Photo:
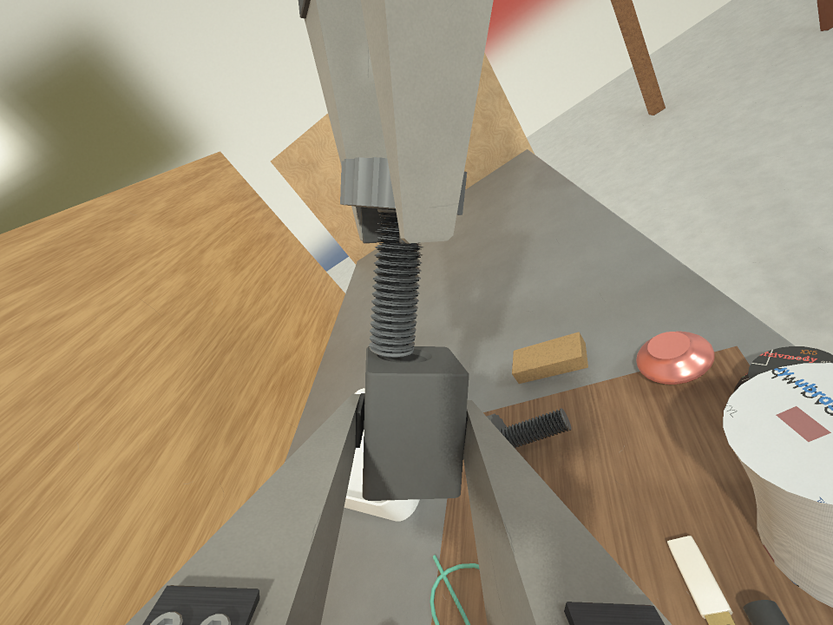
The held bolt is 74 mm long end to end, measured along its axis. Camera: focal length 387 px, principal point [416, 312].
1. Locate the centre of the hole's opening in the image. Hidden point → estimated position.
[404, 354]

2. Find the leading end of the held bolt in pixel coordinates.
[391, 349]

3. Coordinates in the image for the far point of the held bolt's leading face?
[392, 343]

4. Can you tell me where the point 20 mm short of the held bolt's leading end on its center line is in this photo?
[394, 304]

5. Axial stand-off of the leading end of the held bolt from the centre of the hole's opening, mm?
2.6 mm

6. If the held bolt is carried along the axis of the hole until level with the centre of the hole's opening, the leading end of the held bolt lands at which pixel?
[391, 355]

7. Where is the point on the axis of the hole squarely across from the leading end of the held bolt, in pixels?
[404, 349]

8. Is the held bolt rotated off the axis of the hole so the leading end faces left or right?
left

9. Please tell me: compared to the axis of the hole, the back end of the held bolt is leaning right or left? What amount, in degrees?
right, 2 degrees

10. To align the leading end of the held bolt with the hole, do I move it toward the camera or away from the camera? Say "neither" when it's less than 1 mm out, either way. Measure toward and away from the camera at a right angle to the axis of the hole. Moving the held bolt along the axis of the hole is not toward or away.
away

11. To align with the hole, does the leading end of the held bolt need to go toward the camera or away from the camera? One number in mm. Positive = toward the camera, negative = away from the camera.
-2.2

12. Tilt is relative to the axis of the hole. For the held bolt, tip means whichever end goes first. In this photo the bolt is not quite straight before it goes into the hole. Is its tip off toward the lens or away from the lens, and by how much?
Away from the lens, 5°

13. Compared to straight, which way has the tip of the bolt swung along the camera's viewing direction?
Away from the camera
